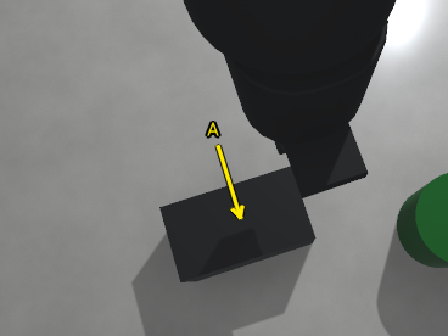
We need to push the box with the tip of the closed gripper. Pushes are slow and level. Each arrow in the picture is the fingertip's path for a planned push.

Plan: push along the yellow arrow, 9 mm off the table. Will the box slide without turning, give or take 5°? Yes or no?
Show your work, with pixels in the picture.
The push goes from [218, 146] to [240, 217].
In the picture, it goes mostly down.
The center of mass is at [241, 226].
The push's line passes through the center of mass.
Pushing down, through the center of mass, slides it with almost no turn.
Answer: Yes
